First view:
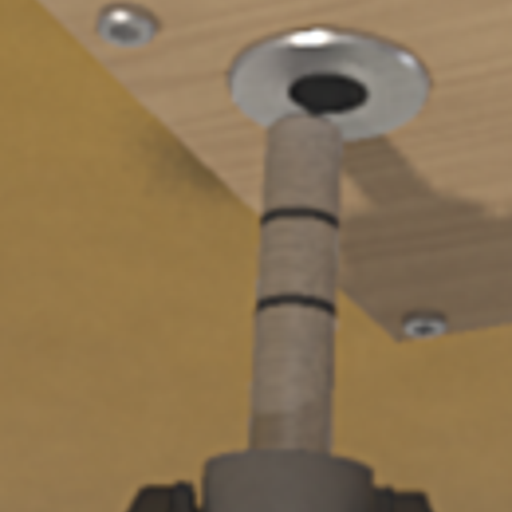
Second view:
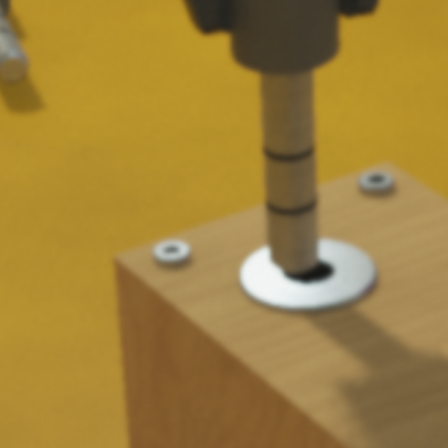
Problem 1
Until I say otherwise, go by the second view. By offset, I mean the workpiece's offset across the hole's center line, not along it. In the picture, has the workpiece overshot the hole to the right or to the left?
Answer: It has overshot to the left.

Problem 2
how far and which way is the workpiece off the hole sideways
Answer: 1.7 mm left

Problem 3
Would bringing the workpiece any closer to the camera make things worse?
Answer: Yes

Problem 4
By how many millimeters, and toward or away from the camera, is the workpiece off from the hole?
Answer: 1.7 mm toward the camera.

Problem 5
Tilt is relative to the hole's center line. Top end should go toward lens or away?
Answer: away

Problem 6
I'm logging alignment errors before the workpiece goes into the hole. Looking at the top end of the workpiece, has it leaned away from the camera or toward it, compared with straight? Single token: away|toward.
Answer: toward
